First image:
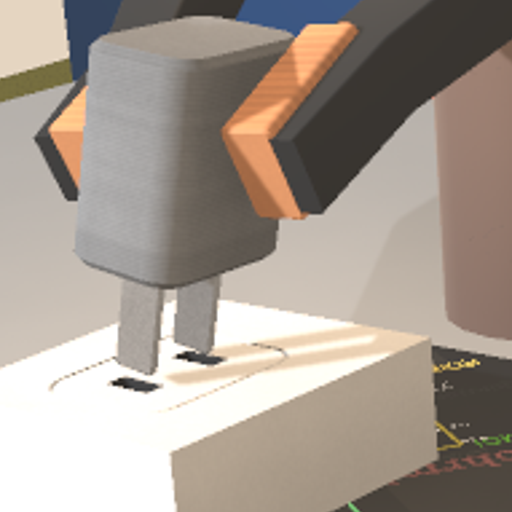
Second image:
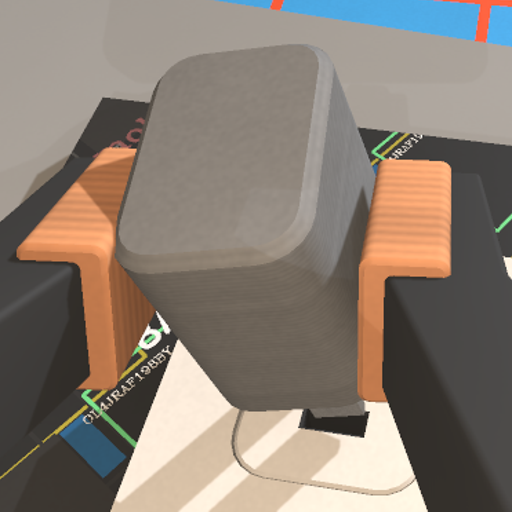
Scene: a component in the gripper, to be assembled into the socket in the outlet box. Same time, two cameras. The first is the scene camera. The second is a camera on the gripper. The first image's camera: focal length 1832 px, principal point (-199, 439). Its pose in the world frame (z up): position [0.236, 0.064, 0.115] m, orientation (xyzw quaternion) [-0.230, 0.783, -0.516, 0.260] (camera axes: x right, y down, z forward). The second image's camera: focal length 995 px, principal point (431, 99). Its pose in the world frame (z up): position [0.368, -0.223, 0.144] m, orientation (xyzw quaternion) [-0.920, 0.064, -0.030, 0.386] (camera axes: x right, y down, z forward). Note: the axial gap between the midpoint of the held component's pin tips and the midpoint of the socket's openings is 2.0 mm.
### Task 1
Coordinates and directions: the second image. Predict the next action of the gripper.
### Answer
Tilt the component's upper end 11° right and 2° away from the camera, pivoting on its bottom. Roll it 7° clockwise, as seen from its upper end. Then guide it straight in.
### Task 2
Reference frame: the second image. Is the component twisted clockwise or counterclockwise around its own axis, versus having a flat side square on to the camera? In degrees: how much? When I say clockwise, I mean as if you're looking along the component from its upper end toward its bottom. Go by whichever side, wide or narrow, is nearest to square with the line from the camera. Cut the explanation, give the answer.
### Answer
30° clockwise
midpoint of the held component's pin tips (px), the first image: (164, 358)
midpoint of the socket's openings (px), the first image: (167, 371)
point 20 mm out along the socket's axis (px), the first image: (153, 237)
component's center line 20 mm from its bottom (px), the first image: (177, 225)
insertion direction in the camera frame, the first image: [0.17, 0.93, 0.33]
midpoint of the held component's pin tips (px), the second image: (345, 364)
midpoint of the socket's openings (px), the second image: (345, 375)
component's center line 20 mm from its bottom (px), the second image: (301, 284)
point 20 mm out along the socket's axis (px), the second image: (335, 285)
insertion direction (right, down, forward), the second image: [-0.01, 0.71, 0.70]
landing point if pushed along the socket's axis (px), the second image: (346, 372)
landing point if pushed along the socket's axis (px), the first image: (165, 371)
